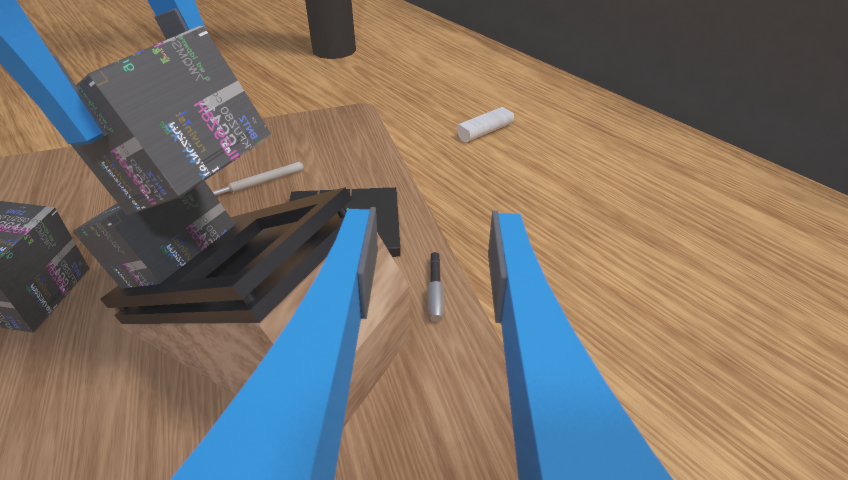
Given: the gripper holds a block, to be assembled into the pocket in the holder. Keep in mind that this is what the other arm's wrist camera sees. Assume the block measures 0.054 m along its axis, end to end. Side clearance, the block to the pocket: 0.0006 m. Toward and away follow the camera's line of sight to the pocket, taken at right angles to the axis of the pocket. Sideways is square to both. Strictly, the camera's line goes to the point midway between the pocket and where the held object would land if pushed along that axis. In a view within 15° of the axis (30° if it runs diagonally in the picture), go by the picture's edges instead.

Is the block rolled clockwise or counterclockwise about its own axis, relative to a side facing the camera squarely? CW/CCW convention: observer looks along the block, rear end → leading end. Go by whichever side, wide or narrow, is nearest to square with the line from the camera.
counterclockwise
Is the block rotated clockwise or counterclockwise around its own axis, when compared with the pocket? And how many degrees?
0°
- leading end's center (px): [200, 175]
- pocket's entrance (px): [247, 242]
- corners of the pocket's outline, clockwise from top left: [177, 281], [256, 218], [317, 203], [236, 274]
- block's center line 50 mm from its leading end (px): [129, 77]
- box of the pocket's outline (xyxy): [177, 203, 317, 281]
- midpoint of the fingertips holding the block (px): [154, 108]
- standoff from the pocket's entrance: 38.9 mm
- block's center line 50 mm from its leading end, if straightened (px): [129, 77]
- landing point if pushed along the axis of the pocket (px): [247, 242]
